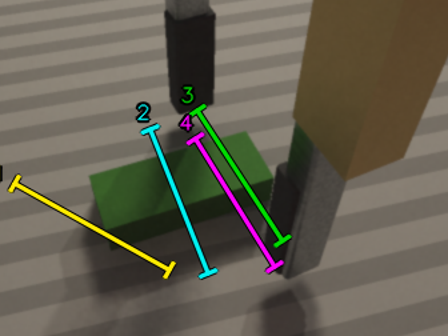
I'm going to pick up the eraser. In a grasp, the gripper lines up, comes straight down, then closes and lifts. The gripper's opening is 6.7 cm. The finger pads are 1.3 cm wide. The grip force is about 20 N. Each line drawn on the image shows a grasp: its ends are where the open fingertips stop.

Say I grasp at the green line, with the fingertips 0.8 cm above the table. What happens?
It's held firmly, and lifts cleanly.
